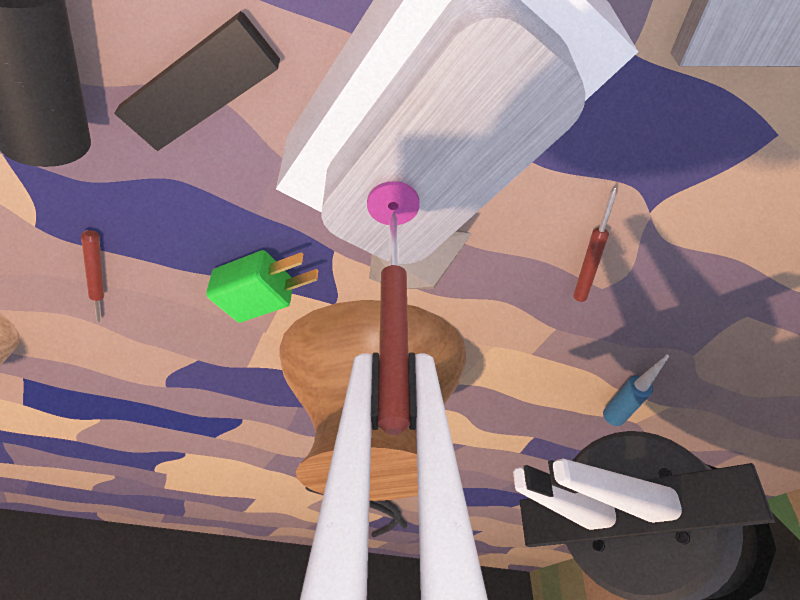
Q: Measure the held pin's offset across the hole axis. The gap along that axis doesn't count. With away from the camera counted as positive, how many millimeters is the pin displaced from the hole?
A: 2 mm

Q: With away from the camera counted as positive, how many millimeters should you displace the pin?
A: -2 mm

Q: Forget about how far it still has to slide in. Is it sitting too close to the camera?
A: No
